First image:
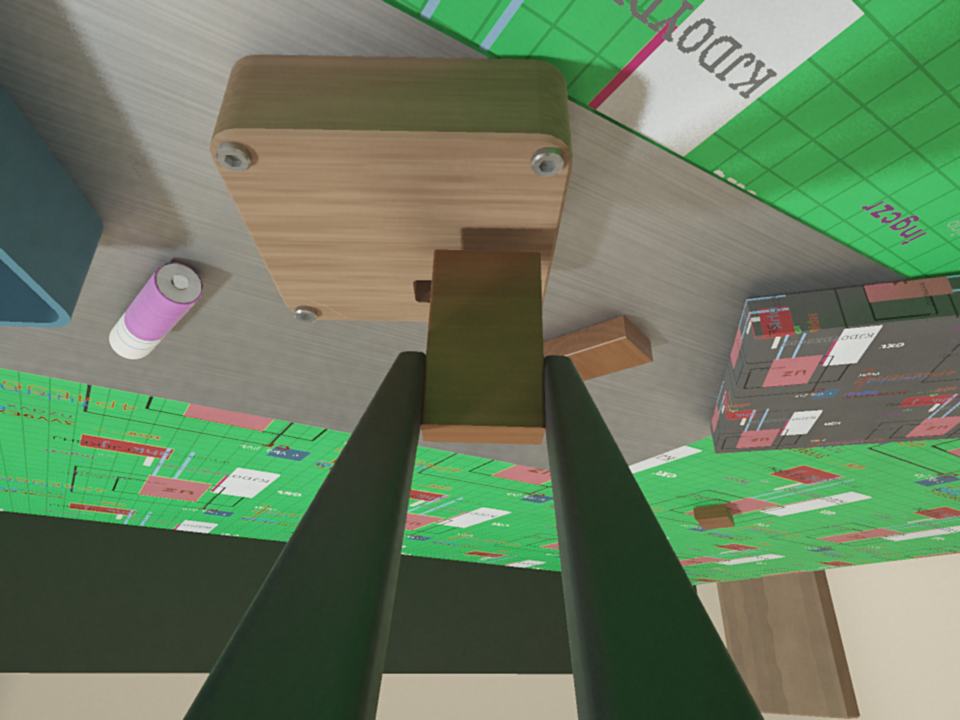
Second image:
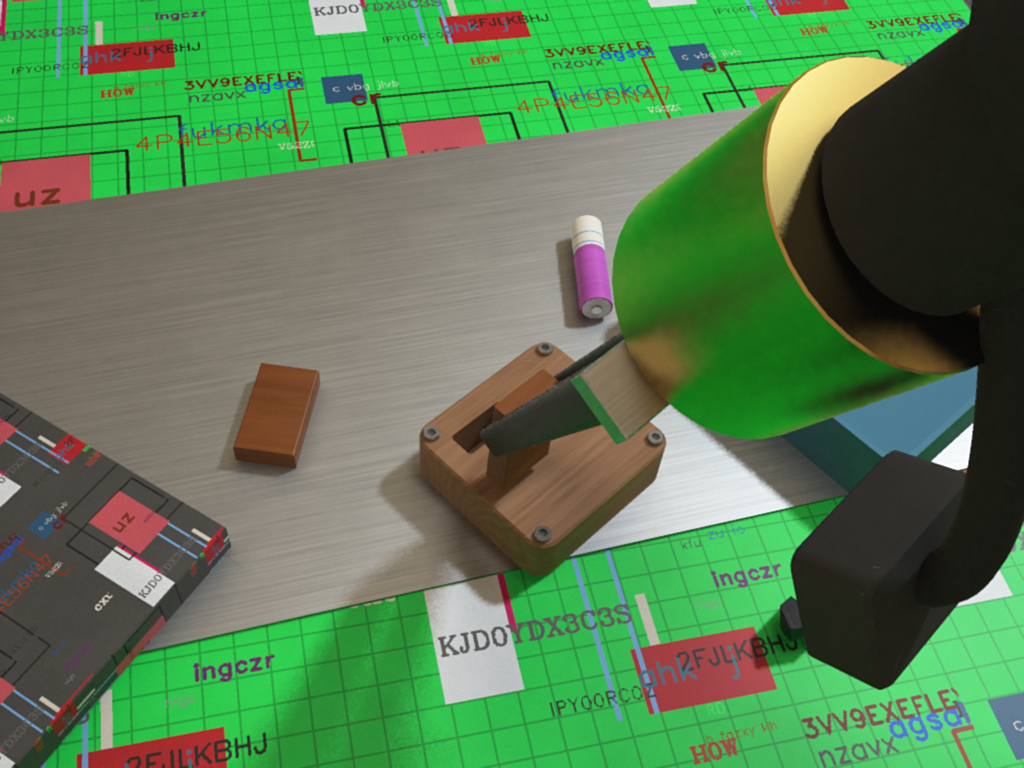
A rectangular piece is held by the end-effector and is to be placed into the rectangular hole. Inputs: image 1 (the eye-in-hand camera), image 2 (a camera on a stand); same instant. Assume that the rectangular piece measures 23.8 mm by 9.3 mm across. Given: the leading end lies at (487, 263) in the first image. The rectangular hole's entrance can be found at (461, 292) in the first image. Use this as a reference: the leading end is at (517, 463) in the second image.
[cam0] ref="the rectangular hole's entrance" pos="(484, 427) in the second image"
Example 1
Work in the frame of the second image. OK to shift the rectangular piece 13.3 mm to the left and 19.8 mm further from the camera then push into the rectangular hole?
Yes. It's already straight, so go ahead.
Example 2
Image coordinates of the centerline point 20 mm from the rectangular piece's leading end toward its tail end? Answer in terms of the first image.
(485, 339)
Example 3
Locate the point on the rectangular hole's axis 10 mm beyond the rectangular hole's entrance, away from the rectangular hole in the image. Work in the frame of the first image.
(460, 324)
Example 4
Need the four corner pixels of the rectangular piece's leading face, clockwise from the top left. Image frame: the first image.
(433, 249), (541, 252), (537, 277), (435, 274)
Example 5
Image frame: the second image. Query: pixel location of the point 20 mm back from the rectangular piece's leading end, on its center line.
(522, 431)
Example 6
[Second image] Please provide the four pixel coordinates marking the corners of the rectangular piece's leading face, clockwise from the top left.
(485, 473), (531, 437), (549, 453), (503, 490)
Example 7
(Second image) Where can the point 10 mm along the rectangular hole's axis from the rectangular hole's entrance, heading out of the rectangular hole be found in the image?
(485, 412)
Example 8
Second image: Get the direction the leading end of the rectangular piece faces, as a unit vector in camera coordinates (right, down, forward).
[-0.09, 0.61, 0.79]
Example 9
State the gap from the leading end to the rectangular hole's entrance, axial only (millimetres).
7.4 mm
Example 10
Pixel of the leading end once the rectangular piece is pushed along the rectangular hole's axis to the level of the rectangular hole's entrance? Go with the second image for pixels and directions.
(516, 474)
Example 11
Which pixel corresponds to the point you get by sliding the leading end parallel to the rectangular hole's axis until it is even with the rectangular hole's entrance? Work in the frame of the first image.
(487, 237)
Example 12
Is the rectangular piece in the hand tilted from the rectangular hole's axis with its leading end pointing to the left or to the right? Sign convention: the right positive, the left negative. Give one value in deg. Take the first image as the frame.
1
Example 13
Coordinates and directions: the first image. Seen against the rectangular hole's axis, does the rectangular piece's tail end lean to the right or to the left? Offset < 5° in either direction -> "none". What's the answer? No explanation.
none
